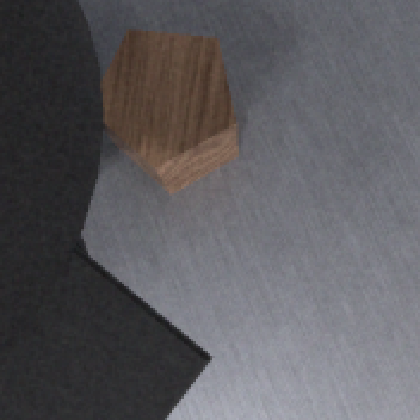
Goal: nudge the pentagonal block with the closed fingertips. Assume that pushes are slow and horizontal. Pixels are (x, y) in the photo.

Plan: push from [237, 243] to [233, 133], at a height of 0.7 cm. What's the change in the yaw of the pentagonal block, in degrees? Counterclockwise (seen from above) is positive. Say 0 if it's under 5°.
22
